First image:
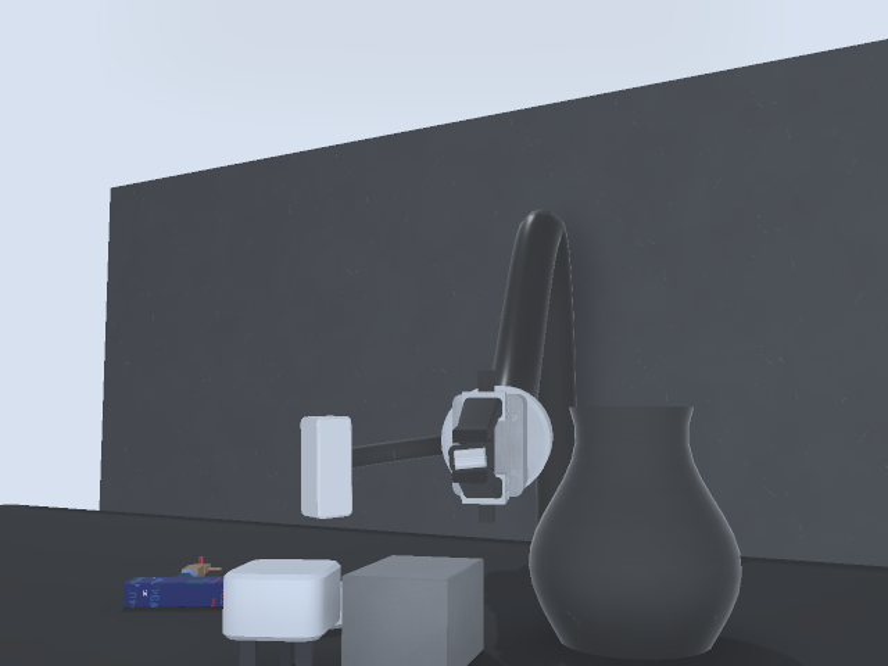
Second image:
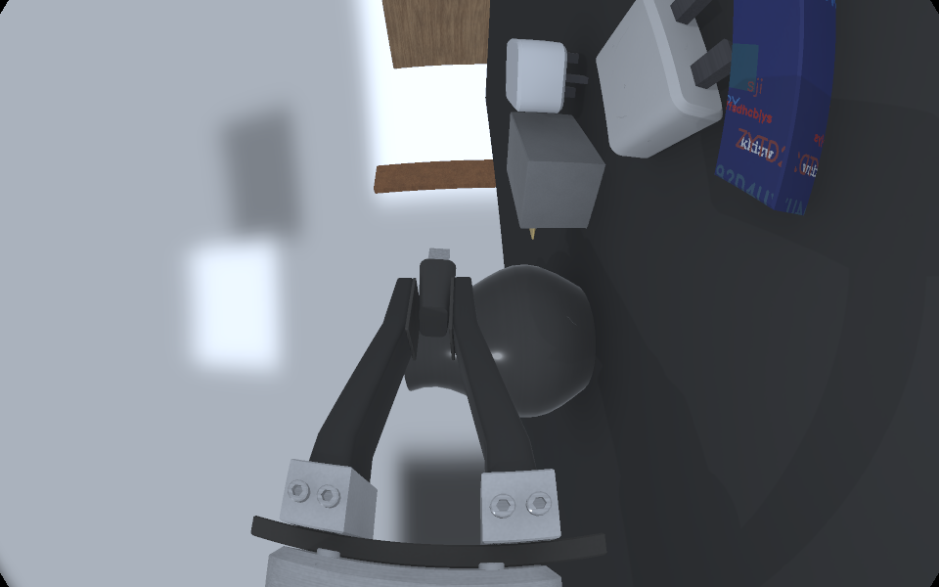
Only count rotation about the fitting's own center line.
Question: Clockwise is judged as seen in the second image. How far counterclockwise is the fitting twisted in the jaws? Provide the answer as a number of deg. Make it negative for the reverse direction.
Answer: -6

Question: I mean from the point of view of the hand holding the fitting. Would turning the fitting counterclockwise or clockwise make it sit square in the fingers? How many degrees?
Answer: 6 degrees counterclockwise
